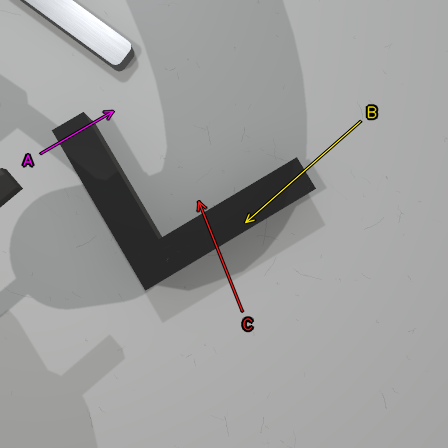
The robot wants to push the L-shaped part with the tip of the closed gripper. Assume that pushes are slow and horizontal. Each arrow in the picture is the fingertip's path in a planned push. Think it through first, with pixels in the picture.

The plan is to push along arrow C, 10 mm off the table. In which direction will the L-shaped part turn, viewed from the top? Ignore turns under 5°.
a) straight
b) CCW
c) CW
Center of mass: (173, 208)
Path: (242, 311) to (198, 201)
Looking along the push, its line passes 15 mm right of the center of mass.
Pushing on the right turns it counterclockwise.
Answer: b
